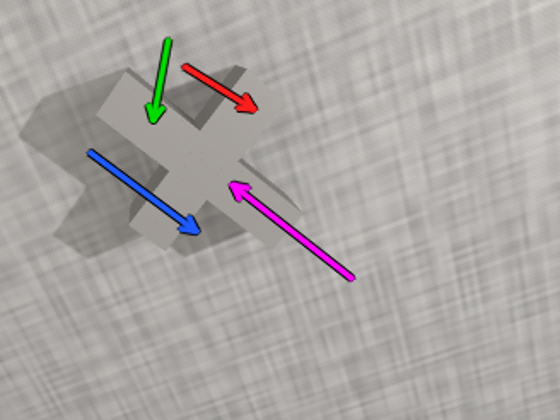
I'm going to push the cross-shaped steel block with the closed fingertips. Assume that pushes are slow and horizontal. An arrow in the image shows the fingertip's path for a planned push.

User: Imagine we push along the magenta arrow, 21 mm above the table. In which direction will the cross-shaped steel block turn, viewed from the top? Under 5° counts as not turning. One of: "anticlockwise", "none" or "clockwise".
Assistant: none

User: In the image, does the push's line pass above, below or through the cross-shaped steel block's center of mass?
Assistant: Through it

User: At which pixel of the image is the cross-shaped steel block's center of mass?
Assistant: (200, 158)
